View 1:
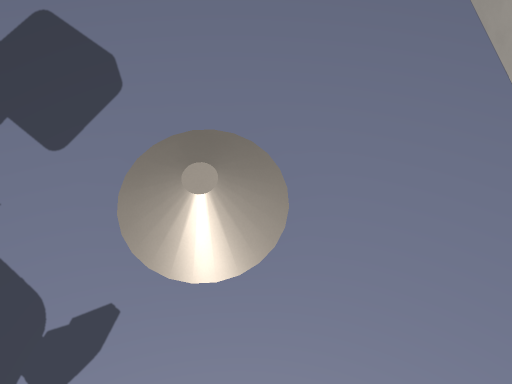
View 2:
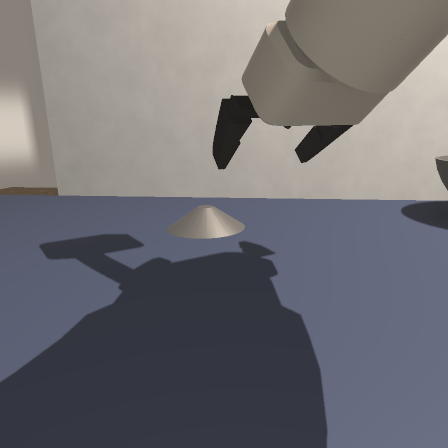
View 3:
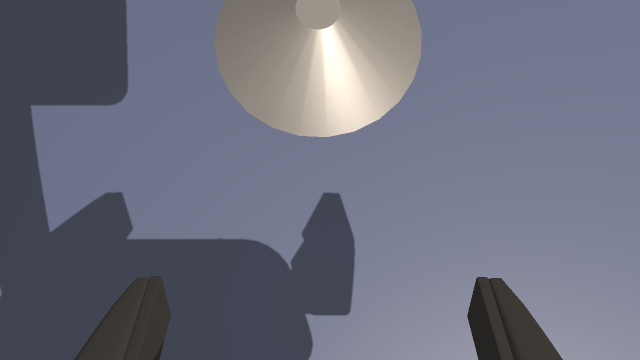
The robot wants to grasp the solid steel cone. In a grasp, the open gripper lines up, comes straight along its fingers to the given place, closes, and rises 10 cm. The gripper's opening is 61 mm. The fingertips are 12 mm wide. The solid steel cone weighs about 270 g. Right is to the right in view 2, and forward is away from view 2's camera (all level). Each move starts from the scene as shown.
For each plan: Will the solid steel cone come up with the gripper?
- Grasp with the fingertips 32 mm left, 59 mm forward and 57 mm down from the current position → No
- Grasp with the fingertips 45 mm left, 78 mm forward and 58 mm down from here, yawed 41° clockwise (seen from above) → No
